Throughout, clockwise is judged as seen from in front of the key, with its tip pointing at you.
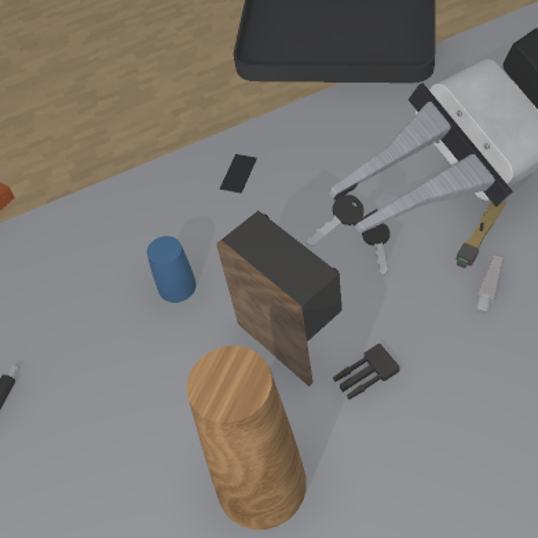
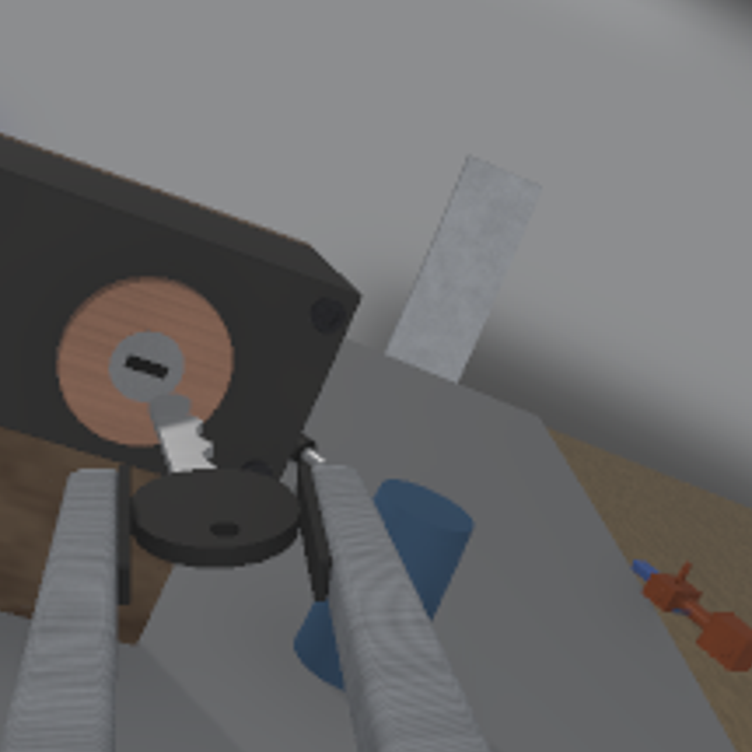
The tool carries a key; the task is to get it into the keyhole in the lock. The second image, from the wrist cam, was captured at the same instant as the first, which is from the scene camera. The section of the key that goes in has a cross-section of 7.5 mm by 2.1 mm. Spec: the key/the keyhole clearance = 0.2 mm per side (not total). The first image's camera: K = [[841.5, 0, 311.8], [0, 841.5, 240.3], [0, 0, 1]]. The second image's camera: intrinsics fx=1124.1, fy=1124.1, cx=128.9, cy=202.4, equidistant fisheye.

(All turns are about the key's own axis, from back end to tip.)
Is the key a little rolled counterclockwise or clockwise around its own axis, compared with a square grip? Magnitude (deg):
1° clockwise
